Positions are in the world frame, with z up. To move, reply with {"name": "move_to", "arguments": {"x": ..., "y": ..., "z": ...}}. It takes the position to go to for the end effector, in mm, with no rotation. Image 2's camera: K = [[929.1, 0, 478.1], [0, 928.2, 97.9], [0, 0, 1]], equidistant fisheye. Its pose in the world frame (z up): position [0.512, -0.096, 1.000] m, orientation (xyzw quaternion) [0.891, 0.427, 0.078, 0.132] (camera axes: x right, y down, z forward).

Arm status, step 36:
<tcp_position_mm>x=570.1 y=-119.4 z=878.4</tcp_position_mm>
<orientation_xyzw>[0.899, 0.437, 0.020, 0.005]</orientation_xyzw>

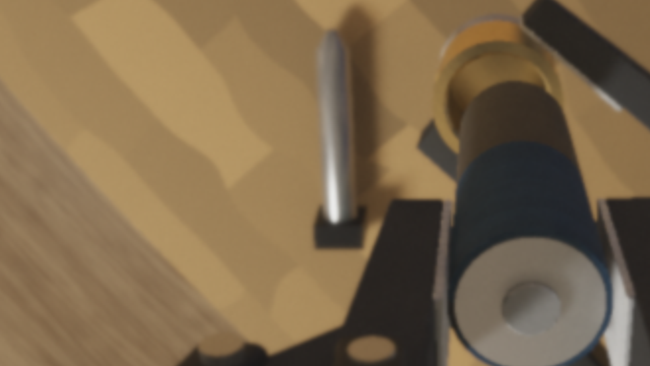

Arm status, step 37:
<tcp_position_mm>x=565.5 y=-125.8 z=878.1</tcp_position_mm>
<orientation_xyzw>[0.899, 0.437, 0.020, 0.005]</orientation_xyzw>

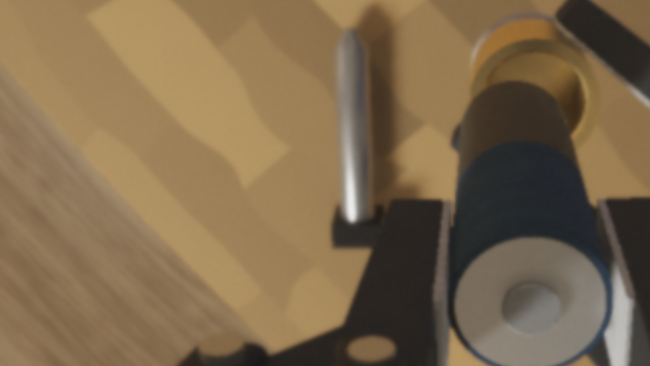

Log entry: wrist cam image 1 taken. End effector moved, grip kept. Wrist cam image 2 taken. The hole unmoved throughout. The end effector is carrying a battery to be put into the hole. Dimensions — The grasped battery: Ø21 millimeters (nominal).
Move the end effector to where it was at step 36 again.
{"name": "move_to", "arguments": {"x": 570.1, "y": -119.4, "z": 878.4}}
